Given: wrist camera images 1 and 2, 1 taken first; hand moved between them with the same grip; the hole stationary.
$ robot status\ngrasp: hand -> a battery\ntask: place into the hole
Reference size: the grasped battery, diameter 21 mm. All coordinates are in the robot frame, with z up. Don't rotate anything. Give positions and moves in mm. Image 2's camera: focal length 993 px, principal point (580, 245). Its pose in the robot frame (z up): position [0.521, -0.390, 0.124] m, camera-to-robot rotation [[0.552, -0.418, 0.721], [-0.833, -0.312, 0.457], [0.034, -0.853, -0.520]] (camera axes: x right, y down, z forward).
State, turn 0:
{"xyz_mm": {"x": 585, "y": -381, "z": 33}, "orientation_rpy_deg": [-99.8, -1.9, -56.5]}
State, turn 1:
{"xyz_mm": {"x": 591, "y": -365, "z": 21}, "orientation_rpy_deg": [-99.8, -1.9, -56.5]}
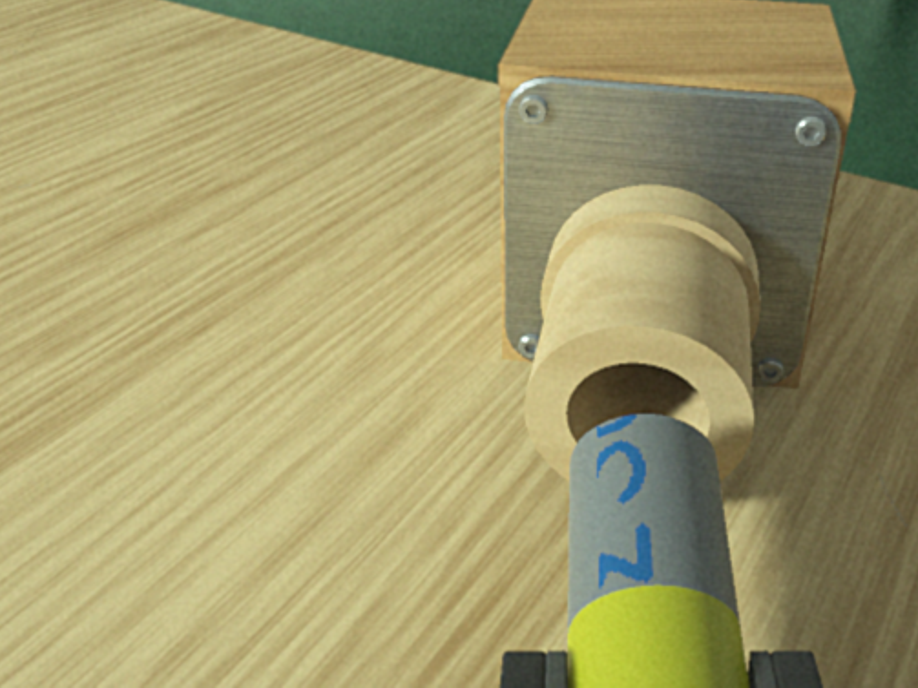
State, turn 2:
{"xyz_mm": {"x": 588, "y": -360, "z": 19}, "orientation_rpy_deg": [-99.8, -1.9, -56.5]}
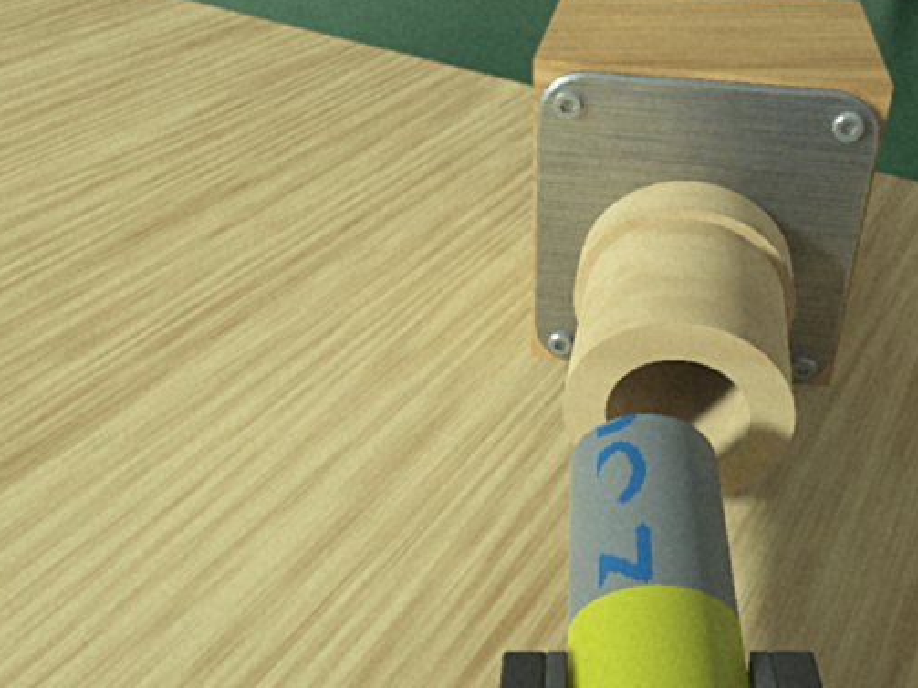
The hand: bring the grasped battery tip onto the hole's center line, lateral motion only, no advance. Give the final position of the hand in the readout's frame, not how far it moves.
{"x": 590, "y": -364, "z": 20}

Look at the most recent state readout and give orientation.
[-99.8, -1.9, -56.5]
